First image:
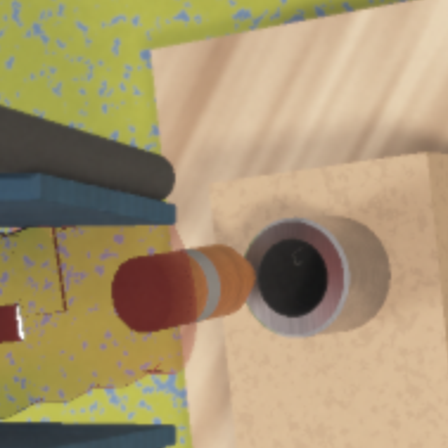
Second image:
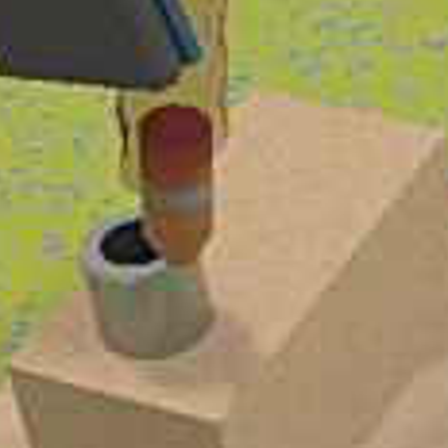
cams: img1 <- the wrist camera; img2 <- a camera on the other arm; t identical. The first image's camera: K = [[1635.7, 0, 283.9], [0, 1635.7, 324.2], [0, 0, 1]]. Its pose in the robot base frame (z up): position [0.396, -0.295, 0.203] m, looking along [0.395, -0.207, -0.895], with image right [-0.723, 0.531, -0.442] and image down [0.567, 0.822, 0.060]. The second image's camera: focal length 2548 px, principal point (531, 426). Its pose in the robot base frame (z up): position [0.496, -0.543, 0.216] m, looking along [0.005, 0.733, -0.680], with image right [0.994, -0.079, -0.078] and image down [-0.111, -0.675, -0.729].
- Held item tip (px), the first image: (240, 276)
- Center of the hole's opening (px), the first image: (292, 278)
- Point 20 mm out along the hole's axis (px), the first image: (195, 285)
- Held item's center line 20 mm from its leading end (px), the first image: (117, 299)
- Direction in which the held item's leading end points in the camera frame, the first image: [0.54, -0.13, 0.83]
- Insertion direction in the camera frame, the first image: [0.44, -0.06, 0.90]
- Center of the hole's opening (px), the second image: (137, 242)
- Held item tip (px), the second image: (179, 255)
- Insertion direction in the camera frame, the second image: [0.08, 0.73, 0.68]
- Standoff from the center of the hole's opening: 0.4 mm
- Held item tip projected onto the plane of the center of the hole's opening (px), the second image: (180, 258)
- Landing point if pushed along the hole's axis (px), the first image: (242, 275)
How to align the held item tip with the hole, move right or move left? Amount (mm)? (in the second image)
3.9 mm left
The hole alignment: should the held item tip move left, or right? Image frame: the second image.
Left
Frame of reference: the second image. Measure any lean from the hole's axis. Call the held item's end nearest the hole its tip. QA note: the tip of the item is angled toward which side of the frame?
Left
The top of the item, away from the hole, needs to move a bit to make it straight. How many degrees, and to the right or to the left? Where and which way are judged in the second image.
8° to the left
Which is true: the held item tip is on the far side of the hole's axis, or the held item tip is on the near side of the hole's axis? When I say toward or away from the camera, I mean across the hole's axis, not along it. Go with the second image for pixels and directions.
Near side
